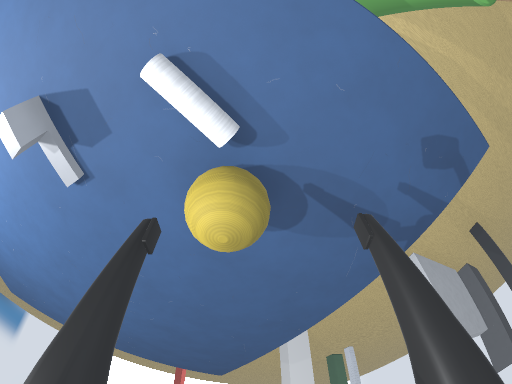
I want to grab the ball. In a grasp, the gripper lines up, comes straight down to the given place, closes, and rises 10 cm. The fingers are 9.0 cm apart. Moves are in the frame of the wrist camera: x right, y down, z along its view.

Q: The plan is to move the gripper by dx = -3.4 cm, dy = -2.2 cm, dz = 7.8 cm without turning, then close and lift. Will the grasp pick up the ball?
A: No

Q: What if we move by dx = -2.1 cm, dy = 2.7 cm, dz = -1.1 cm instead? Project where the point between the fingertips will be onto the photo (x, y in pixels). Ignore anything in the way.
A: (207, 291)

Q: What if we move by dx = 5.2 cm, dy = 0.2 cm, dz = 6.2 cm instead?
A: (329, 213)

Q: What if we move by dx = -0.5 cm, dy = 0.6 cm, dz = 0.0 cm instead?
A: (245, 237)

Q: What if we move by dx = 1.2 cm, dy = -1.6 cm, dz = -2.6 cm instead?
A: (294, 185)

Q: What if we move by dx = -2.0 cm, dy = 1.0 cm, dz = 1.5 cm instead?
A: (217, 239)

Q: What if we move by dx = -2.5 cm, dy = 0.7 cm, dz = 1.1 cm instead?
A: (206, 234)

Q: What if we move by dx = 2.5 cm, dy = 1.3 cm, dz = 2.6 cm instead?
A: (301, 239)

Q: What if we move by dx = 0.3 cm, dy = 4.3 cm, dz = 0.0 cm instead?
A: (263, 311)
